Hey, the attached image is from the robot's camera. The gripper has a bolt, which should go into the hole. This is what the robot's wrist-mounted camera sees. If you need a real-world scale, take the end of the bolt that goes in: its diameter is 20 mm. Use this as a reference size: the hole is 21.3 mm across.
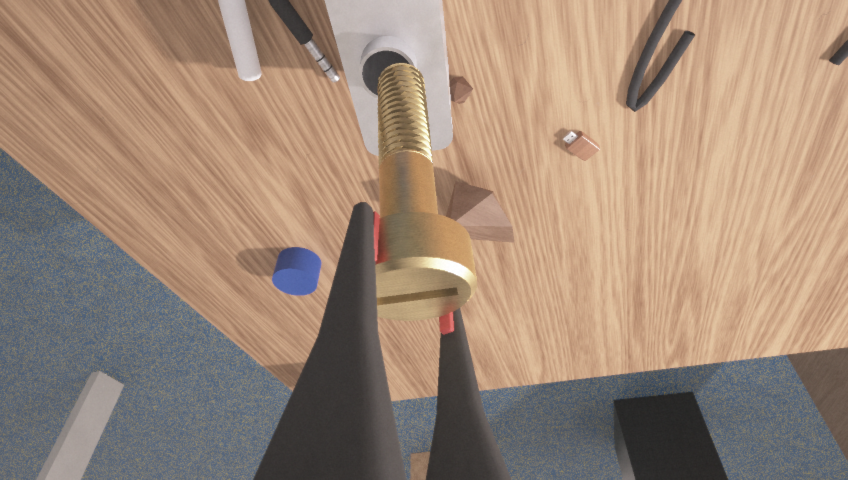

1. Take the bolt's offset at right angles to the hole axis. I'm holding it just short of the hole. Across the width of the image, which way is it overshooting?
To the right.
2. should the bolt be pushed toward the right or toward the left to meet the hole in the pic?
toward the left
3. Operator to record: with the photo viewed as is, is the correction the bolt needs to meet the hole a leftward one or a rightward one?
Leftward
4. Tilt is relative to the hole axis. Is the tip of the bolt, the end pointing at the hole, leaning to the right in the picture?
No
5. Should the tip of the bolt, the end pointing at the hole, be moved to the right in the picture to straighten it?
Yes
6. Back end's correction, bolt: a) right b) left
b
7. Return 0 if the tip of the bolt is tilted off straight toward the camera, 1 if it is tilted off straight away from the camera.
0
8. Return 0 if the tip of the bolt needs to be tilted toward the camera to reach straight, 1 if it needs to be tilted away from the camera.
1
